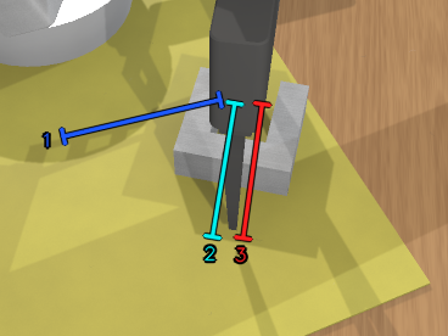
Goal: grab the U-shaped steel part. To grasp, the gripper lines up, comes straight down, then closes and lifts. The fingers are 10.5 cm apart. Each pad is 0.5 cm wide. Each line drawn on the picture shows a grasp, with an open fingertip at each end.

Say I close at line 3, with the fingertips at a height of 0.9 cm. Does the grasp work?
Yes
